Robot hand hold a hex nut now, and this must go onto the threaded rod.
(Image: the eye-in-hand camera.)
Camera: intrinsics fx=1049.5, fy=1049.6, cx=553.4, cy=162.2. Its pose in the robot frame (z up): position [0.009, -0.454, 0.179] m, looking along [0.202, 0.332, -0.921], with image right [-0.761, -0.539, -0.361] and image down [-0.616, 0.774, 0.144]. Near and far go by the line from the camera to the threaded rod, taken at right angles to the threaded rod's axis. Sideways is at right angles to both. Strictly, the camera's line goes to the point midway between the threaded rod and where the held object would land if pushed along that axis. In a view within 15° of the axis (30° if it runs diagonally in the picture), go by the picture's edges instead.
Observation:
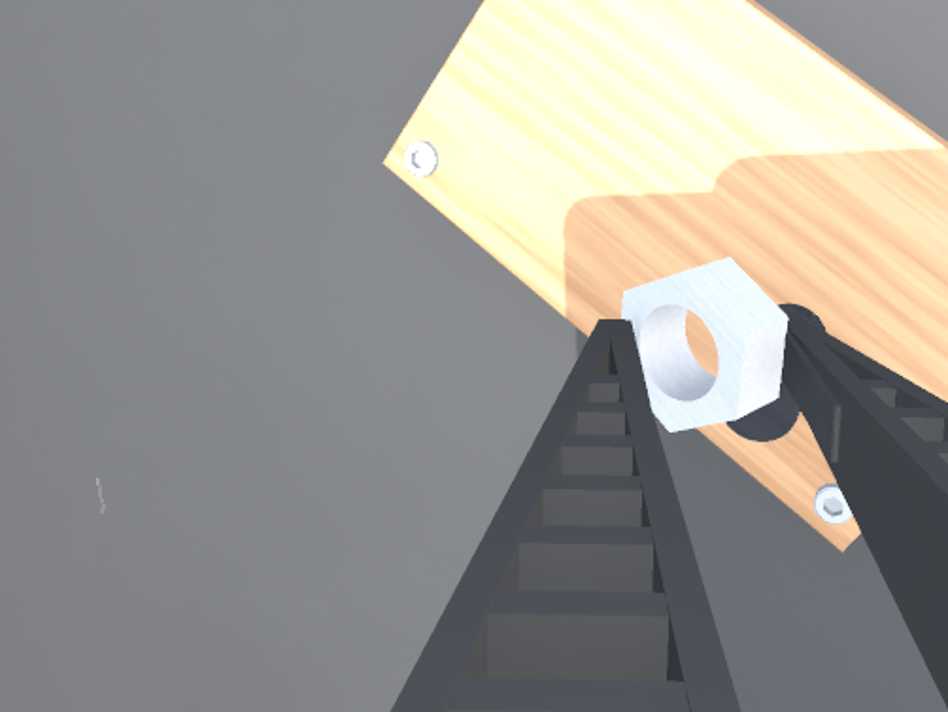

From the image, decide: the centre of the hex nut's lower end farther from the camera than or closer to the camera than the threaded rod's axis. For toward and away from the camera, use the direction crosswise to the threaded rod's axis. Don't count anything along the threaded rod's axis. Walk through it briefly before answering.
Leading end at (722, 334), threaded rod at (756, 403)
Gap along the axis ≈ 4.7 mm
Pushed straight on, it lands at (731, 322)
Its miss has a component of 54.9 px closer to the camera
Scale that way ≈ 7.96 px/mm
Offset = 54.9 / 7.96 = 6.9 mm
Answer: closer

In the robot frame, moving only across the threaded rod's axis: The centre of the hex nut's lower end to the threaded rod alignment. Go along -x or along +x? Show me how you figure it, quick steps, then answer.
Move right ≈ 7.2 mm, along [-0.99, -0.14, 0.00]
Move farther from the camera ≈ 6.9 mm, along [-0.14, 0.99, 0.00]
x: 7.2 × -0.99 + 6.9 × -0.14 = -8.1 mm
Answer: -x

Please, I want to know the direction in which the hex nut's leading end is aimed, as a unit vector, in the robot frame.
[-0.30, -0.21, -0.93]

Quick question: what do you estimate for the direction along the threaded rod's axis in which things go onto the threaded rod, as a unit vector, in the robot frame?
[0.00, 0.00, -1.00]

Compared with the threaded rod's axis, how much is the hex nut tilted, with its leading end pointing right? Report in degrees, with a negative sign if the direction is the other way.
19

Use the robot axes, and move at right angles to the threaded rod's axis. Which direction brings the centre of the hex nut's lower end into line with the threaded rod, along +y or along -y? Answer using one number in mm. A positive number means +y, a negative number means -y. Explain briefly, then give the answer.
Move right ≈ 7.2 mm, along [-0.99, -0.14, 0.00]
Move farther from the camera ≈ 6.9 mm, along [-0.14, 0.99, 0.00]
y: 7.2 × -0.14 + 6.9 × 0.99 = 5.8 mm
Answer: 5.8

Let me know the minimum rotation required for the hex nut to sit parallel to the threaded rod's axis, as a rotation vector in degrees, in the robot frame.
[13, -18, 0]
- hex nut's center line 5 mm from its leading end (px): (696, 345)
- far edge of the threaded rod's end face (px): (737, 435)
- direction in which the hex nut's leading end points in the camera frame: [0.68, -0.11, 0.72]
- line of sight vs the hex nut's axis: 38°
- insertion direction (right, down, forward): [0.36, -0.14, 0.92]
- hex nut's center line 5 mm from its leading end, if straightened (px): (712, 348)
